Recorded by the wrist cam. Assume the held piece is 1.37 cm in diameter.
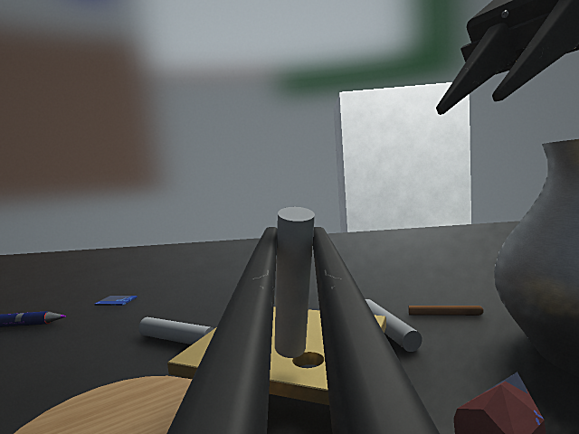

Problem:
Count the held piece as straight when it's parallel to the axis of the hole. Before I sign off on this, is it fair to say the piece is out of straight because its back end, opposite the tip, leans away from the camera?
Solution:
No

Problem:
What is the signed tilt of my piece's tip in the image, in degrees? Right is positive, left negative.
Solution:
-5.9°

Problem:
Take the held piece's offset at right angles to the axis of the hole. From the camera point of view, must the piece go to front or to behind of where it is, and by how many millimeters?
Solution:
To behind, 9 mm

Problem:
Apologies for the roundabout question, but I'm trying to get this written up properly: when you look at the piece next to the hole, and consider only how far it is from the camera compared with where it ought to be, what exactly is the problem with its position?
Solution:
It's too close to the camera

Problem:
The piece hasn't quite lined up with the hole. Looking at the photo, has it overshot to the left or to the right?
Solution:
It has overshot to the left.

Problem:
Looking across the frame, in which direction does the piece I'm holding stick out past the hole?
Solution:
To the left.
